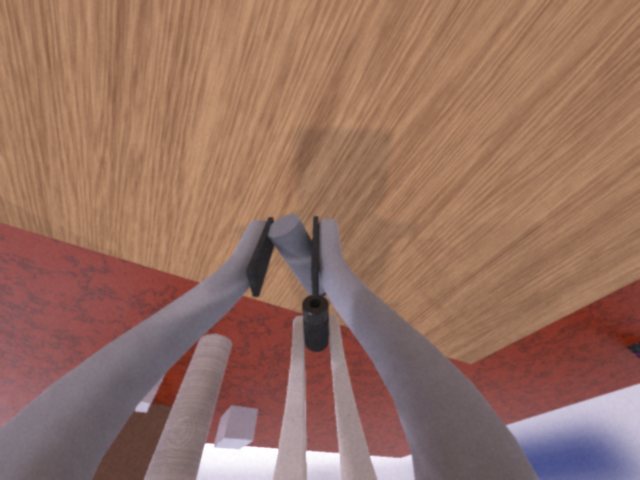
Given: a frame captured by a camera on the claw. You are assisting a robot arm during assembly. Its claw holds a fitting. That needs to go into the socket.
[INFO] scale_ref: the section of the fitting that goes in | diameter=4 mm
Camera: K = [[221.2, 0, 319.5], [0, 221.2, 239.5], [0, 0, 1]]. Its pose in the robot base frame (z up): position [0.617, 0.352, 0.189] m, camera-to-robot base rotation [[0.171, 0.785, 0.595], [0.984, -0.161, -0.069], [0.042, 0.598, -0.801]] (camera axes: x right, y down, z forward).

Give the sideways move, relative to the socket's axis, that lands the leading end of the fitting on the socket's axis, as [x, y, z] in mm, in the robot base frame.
[-0.3, -3.4, -3.0]
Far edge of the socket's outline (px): (315, 299)
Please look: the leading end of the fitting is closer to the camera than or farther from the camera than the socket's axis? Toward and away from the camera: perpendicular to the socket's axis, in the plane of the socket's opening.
Closer
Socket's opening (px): (315, 303)
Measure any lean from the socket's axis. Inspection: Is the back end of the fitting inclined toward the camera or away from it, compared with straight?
The back end is inclined 5° toward the camera.
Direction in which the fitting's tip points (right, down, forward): [0.38, 0.73, 0.57]
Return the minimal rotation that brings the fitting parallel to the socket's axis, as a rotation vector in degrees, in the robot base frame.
[1, -5, -21]
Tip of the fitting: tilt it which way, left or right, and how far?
21° to the left
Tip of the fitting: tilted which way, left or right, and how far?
21° to the right
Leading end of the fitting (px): (324, 292)
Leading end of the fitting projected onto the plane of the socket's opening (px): (324, 309)
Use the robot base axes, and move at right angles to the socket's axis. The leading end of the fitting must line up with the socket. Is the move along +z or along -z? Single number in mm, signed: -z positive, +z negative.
3
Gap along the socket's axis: 9 mm
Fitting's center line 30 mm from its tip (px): (283, 226)
